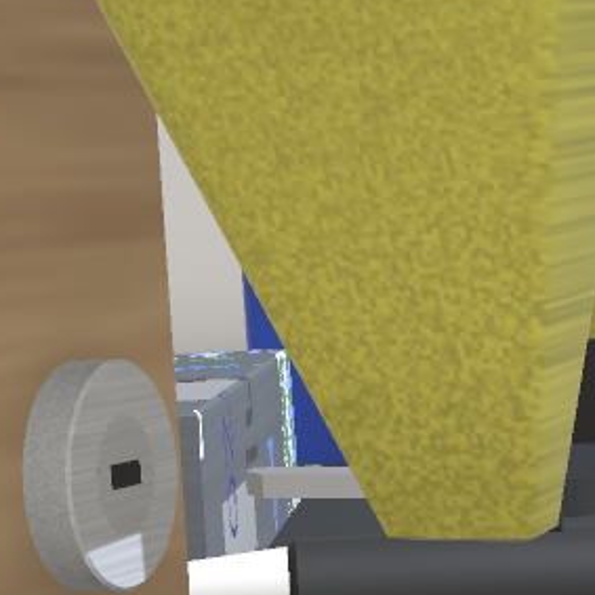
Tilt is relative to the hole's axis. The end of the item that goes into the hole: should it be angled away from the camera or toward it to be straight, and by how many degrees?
Toward the camera, 3°
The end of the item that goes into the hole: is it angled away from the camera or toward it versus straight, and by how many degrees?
Away from the camera, 3°
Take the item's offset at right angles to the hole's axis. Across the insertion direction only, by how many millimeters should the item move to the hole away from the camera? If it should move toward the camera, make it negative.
+6 mm
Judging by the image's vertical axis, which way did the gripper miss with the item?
Down
